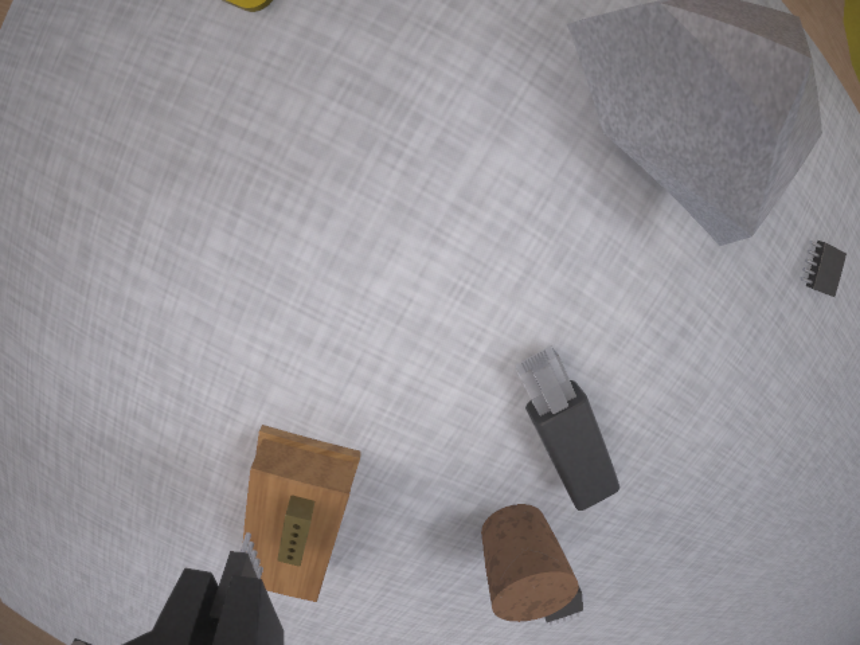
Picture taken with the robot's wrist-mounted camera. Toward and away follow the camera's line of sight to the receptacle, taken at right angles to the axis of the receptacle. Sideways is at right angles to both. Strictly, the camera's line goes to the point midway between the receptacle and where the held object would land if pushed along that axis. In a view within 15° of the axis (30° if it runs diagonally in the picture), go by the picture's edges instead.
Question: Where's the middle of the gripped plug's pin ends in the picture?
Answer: (254, 551)
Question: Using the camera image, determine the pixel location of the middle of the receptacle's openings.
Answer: (292, 543)
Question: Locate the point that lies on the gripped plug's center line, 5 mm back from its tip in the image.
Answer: (250, 566)
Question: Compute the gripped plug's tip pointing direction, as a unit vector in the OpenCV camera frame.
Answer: [-0.07, -0.38, 0.92]
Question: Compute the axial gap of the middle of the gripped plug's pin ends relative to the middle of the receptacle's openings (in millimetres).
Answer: 8.6 mm
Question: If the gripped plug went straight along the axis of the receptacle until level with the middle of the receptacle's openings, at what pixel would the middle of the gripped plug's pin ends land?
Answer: (261, 528)
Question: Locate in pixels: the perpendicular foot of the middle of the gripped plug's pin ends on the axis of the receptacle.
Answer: (287, 566)
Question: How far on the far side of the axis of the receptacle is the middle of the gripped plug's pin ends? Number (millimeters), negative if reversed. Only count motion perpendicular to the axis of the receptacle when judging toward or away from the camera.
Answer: -2.3
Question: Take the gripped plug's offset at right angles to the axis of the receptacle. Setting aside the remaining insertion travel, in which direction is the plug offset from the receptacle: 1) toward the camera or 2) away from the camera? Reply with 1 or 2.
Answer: 1
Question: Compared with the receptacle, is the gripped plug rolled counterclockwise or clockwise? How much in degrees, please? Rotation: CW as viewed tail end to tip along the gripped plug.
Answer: counterclockwise, 17°
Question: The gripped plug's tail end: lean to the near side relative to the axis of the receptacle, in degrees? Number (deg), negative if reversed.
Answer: -2
